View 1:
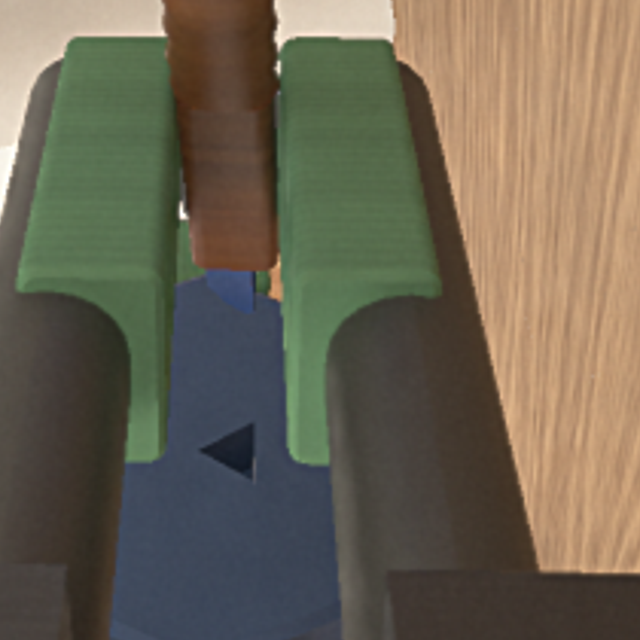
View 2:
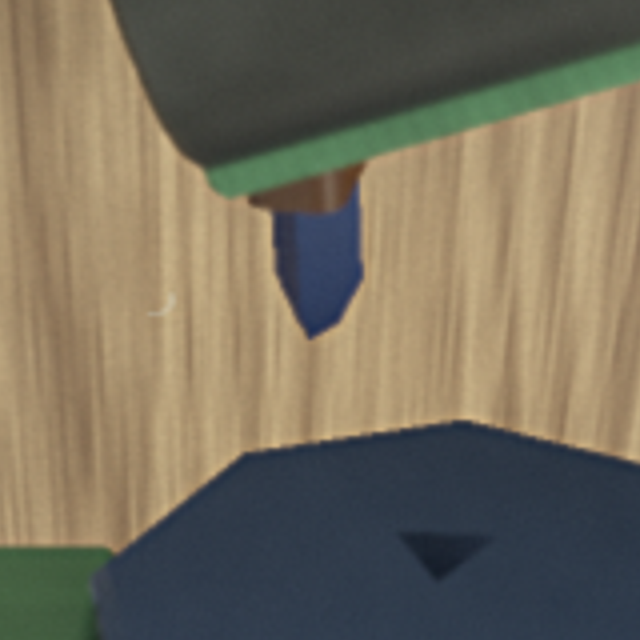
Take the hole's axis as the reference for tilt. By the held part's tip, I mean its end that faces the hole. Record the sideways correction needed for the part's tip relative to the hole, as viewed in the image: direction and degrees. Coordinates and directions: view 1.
Left, 2.8°
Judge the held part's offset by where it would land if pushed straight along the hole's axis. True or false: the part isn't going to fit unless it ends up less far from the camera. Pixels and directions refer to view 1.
True
